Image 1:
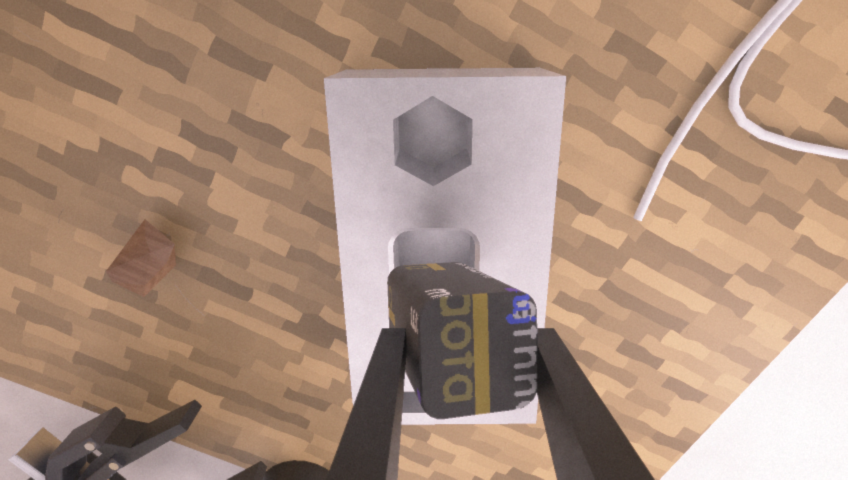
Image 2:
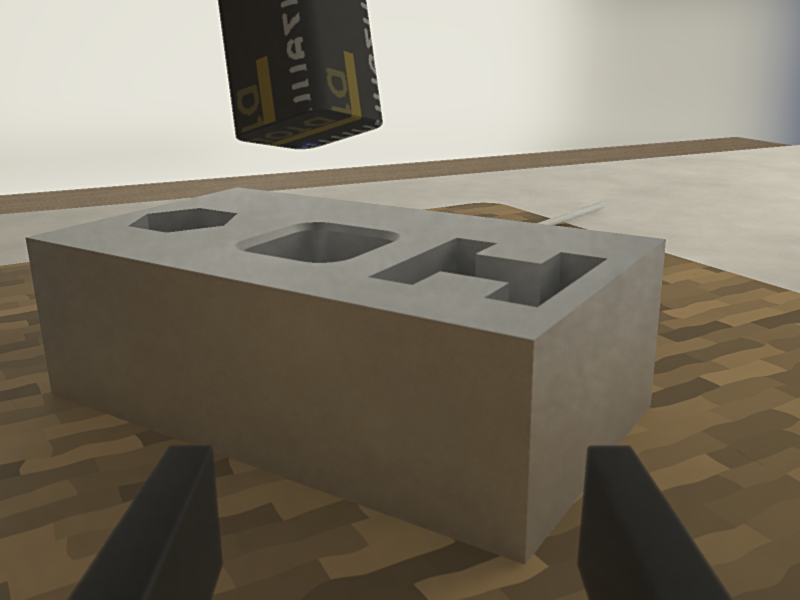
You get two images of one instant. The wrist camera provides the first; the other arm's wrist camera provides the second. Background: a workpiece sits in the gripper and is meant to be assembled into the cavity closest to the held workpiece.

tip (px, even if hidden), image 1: [430, 305]
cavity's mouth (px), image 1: [434, 270]
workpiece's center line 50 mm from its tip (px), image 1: [467, 343]
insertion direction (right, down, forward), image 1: [0.00, -0.38, 0.92]
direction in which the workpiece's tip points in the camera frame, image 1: [-0.22, -0.09, 0.97]
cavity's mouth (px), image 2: [318, 240]
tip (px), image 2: [310, 132]
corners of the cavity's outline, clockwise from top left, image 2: [230, 246], [309, 221], [403, 234], [330, 263]
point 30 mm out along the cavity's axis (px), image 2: [313, 135]
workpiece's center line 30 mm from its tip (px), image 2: [296, 25]
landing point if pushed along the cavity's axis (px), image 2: [316, 241]
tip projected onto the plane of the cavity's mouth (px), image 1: [431, 270]
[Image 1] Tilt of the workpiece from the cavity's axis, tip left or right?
left
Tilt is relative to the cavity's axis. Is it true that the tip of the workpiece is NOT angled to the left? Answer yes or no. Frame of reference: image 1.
no
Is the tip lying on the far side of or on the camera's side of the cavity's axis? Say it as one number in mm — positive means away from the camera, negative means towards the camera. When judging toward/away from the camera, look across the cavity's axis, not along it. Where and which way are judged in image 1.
0.0
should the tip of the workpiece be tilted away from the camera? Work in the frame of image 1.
no
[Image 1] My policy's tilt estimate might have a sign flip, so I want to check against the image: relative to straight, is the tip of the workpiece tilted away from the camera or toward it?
The tip is tilted away from the camera.
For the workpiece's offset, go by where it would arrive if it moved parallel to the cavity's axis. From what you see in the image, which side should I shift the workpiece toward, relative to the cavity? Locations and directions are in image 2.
The right
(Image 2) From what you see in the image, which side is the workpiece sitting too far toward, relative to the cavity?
The left
